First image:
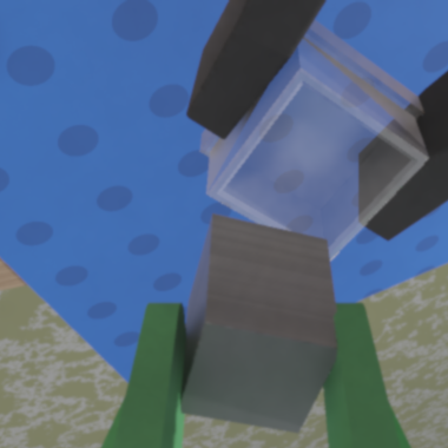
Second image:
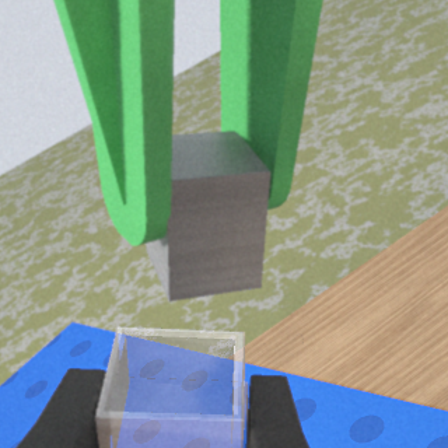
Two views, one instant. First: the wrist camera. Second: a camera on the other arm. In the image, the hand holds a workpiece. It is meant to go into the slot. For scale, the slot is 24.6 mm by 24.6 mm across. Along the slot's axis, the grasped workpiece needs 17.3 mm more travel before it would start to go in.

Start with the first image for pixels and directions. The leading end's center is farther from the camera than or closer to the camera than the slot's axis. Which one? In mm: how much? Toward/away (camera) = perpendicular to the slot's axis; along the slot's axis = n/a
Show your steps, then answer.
The first image: leading end at (254, 271), slot at (315, 177)
The second image: leading end at (202, 269), slot at (176, 369)
Let g be the gap along the axis, d the offset away from the first image's camera, and s the offset to the right in the first image
s ≈ -11.8 mm
In the first image it looks 14.0 mm out along the axis: 0.52 g + 0.85 d + 0.07 s = 14.0
In the second image it looks 21.2 mm out along the axis: 0.75 g + 0.54 d - 0.37 s = 21.2
Solving: g = 17.7 mm, d = 6.6 mm
Answer: 6.6 mm farther
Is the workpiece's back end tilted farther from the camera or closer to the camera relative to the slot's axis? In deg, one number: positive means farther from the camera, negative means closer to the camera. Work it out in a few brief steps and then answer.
Leading end at (254, 271)
20 mm back along its center line: (255, 353)
If it were straight, that would be at (255, 353)
The difference has a component of 0.0 px farther from the camera
At about 4.65 px/mm, that's 0.0 / 4.65 = 0.0 mm
Its back end leans asin(0.0 / 20) = 0° that way
Answer: 0
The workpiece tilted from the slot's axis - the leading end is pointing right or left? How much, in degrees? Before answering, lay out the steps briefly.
Leading end at (254, 271)
20 mm back along its center line: (255, 353)
If it were straight, that would be at (255, 353)
The difference has a component of 0.0 px left
At about 6.58 px/mm, that's 0.0 / 6.58 = 0.0 mm
Its back end leans asin(0.0 / 20) = 0° that way
Answer: 0°
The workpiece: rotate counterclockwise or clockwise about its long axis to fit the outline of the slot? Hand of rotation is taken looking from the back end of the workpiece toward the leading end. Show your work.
Across its leading end, its midline runs from (199, 259) to (308, 282)
Matched to the slot, that would run from (206, 245) to (299, 295)
So it's rolled about 19° counterclockwise
Answer: clockwise
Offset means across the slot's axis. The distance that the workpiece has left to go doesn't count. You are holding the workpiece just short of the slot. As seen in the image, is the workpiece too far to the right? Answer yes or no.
No
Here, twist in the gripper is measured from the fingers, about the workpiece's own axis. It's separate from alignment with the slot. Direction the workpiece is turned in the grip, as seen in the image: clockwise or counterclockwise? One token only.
clockwise
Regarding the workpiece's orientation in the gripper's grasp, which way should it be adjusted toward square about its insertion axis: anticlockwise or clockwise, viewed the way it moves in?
Anticlockwise
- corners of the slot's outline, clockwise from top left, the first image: (303, 86), (412, 162), (326, 253), (222, 192)
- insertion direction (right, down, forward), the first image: [0.00, -0.70, 0.72]
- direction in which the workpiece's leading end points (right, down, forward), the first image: [0.00, -0.70, 0.72]
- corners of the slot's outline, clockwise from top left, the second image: (125, 332), (235, 336), (233, 412), (108, 408)
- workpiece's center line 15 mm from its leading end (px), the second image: (203, 205)
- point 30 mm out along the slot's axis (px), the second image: (174, 248)
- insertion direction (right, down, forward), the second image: [-0.09, 0.78, 0.62]
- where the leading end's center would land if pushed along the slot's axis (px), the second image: (202, 333)
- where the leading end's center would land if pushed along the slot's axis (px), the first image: (254, 214)
